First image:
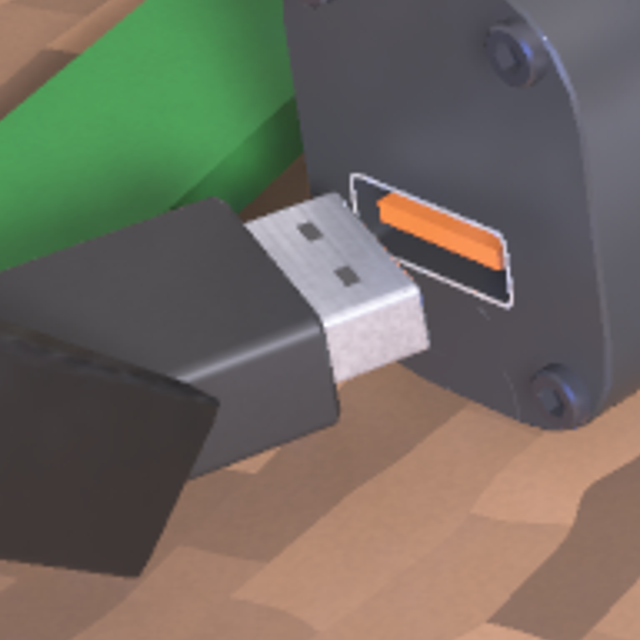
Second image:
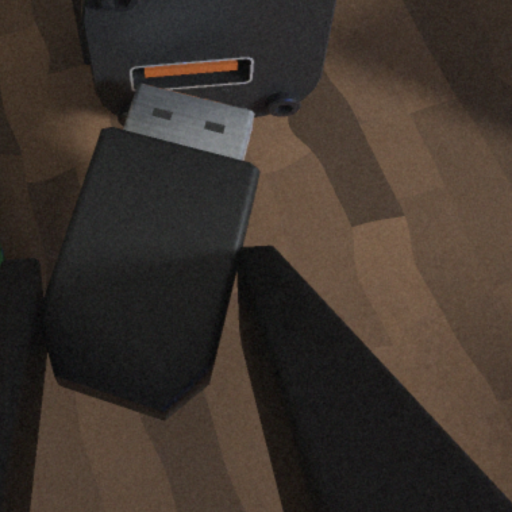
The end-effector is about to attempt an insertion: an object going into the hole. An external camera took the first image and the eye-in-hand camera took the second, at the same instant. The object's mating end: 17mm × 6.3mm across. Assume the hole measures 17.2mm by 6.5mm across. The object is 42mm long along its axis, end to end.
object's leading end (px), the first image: (382, 268)
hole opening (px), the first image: (430, 239)
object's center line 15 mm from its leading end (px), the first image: (202, 335)
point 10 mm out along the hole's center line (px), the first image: (336, 294)
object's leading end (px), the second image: (195, 105)
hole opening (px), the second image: (191, 75)
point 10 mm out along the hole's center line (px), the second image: (198, 135)
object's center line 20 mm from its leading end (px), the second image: (157, 234)
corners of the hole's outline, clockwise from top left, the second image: (131, 68), (251, 58), (249, 81), (134, 91)
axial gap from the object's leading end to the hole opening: 5 mm
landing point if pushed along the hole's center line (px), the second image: (191, 75)
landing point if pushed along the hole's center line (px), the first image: (431, 240)

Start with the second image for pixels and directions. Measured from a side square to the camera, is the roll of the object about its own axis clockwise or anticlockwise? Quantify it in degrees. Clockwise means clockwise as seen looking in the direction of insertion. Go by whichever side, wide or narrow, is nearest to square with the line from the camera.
6.0 degrees anticlockwise

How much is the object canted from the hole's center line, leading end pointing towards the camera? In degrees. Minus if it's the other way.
1.9

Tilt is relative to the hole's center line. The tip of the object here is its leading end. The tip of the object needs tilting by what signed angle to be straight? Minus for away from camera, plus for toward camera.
-1.9°

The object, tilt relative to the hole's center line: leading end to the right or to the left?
right

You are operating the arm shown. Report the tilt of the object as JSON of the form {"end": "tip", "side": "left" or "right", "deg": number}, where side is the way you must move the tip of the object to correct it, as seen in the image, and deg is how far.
{"end": "tip", "side": "left", "deg": 20.2}

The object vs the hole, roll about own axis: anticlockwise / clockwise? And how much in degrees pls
2.0 degrees clockwise

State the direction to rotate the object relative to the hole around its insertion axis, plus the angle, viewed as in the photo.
counterclockwise, 2.0°

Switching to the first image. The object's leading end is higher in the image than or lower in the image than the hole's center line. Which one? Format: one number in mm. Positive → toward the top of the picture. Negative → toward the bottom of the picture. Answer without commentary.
0
